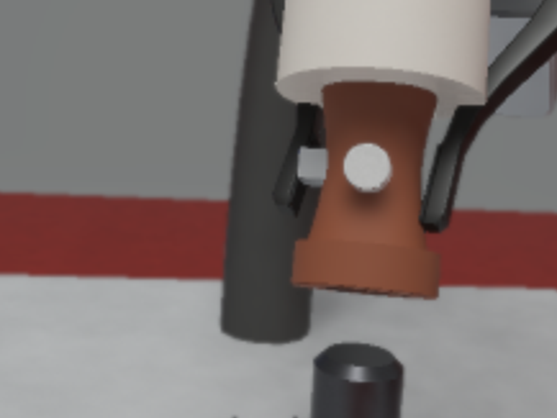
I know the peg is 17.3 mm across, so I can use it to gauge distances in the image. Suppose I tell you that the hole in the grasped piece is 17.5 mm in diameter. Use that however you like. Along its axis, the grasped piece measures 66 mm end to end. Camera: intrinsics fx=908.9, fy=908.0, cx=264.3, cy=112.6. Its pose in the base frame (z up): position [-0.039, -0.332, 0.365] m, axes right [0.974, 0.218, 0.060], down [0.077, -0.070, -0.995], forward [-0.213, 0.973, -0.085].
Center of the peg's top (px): [359, 354]
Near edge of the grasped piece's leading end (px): [364, 289]
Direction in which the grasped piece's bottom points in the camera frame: [-0.10, 0.97, -0.22]
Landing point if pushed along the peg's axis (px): [359, 354]
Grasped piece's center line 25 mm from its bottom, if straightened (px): [373, 160]
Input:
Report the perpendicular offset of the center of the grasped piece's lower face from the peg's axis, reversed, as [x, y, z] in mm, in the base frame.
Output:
[0.0, 0.0, 0.0]
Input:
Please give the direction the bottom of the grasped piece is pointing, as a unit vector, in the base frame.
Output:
[0.02, -0.30, -0.95]
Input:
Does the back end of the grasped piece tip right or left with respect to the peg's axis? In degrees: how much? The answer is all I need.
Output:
0°
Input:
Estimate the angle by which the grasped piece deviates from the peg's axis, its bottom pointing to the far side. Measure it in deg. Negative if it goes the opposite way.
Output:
-18
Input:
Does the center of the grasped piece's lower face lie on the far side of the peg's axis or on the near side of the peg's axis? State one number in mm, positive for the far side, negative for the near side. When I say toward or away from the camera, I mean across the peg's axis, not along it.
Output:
0.0
